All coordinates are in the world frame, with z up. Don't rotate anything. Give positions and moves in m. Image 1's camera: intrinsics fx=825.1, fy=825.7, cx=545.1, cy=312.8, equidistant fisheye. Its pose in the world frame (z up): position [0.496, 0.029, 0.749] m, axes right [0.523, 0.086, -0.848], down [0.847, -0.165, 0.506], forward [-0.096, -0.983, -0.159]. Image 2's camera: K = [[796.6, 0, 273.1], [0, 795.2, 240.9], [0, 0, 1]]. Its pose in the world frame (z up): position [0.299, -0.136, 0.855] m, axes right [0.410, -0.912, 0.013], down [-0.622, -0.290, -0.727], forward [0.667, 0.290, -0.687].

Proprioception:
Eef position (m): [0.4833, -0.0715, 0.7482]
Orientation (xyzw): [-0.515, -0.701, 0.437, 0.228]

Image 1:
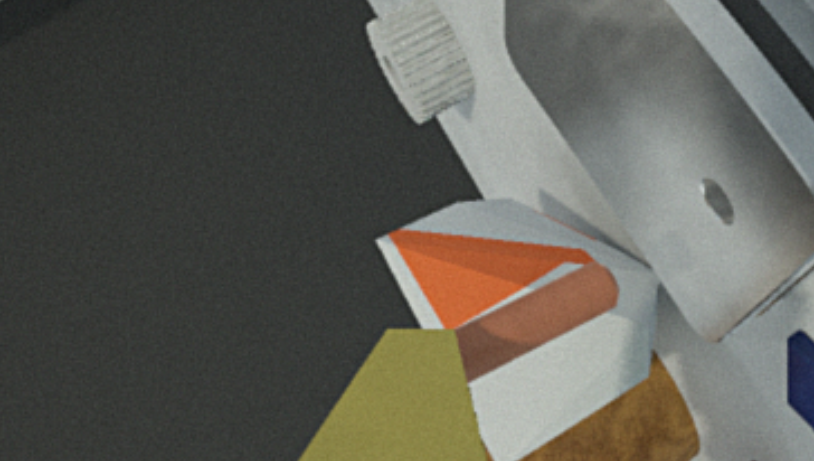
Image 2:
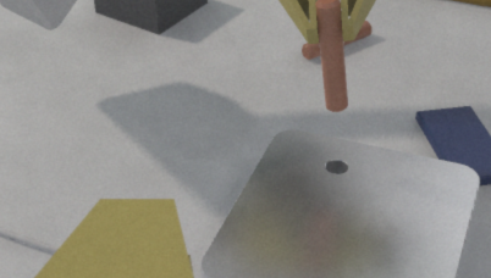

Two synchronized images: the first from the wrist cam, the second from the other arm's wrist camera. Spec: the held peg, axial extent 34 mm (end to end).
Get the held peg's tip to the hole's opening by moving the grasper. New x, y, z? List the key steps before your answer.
Now at [0.4833, -0.0715, 0.7482]
Move by [-0.0020, -0.0021, -0.0197]
x: 0.4833 - 0.0020 = 0.4813
y: -0.0715 - 0.0021 = -0.0736
z: 0.7482 - 0.0197 = 0.7285
Final answer: [0.4813, -0.0736, 0.7285]
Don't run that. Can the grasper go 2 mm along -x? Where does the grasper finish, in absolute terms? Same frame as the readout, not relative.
[0.4813, -0.0715, 0.7482]
